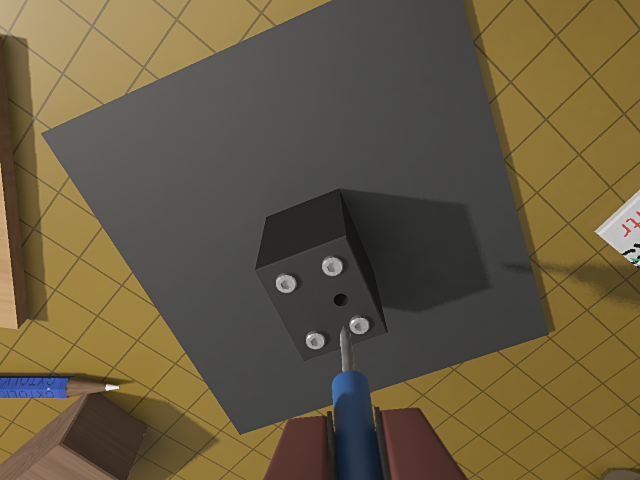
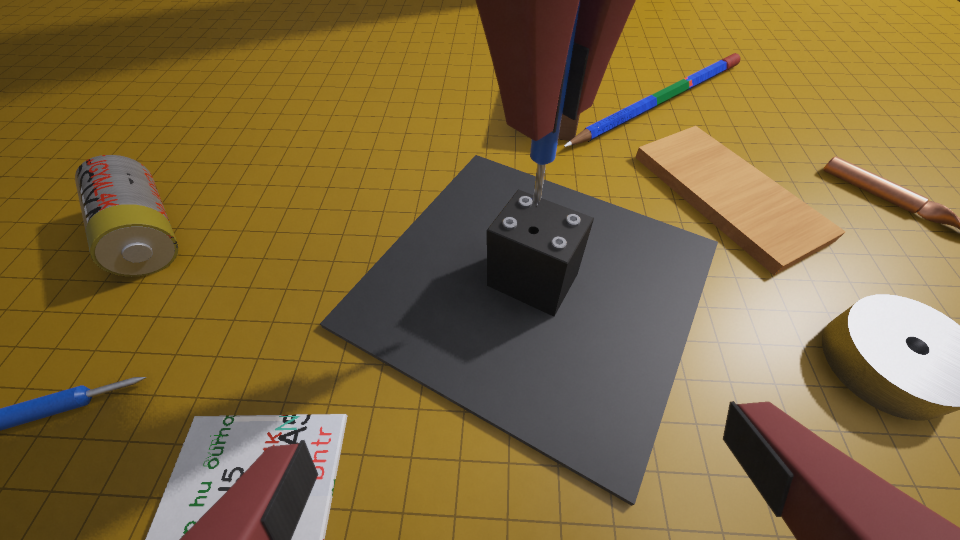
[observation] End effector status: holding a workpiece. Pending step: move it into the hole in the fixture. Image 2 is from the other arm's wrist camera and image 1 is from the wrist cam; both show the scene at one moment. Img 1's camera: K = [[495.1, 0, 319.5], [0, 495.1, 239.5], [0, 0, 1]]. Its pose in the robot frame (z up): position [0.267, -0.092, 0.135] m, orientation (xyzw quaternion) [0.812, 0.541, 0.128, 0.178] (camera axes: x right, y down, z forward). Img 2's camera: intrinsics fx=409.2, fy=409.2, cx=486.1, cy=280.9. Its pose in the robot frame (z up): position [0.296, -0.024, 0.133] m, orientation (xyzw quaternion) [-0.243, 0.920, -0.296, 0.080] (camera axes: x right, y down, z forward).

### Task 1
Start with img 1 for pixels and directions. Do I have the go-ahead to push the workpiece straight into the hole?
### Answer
Yes. It's lined up and straight, so push it straight in.
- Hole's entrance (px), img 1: (340, 299)
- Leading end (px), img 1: (344, 325)
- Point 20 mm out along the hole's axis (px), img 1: (346, 353)
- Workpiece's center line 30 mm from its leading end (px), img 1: (355, 433)
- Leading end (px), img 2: (536, 207)
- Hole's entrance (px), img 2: (533, 230)
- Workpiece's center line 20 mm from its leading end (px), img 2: (543, 151)
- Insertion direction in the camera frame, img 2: [0.00, 0.58, 0.81]
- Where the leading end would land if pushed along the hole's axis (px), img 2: (533, 230)
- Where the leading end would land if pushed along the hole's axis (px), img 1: (341, 299)
